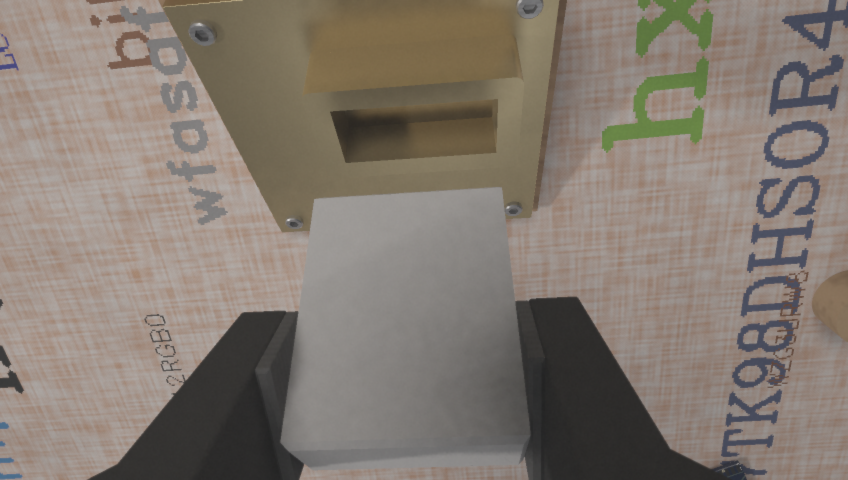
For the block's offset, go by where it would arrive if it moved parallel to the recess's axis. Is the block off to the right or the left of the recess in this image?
The left
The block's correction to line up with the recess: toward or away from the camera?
Away
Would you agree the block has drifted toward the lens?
Yes
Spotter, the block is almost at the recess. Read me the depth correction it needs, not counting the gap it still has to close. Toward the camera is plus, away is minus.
-0.7 mm
